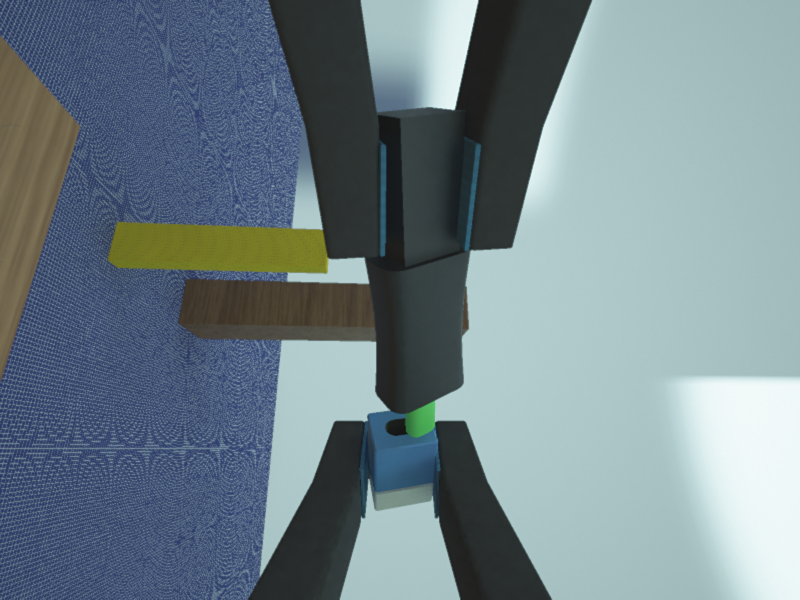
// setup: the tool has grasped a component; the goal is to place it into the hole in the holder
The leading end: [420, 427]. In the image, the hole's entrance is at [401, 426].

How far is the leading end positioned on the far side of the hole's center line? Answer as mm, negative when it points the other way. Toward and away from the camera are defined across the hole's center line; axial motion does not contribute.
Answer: -0.3
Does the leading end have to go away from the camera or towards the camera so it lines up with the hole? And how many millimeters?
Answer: Away, 0.3 mm
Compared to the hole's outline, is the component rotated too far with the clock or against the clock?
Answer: against
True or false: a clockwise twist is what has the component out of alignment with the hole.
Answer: False
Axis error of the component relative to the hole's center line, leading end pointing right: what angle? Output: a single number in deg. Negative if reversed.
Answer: 3
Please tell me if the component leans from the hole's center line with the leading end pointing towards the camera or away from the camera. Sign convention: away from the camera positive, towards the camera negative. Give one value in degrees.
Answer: 0
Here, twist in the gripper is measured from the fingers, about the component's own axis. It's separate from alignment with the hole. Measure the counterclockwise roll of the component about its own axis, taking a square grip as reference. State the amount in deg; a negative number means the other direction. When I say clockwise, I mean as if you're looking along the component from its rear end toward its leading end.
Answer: 20
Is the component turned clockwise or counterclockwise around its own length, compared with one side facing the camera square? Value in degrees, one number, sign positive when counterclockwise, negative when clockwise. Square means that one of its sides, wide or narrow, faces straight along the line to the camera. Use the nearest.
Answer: 34
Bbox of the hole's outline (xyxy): [385, 418, 417, 435]
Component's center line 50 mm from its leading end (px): [418, 244]
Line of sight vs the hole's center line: 44 degrees
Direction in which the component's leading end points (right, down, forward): [0.03, 0.87, 0.50]
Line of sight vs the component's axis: 43 degrees
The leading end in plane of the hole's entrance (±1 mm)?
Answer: Yes
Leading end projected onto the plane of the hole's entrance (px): [420, 428]
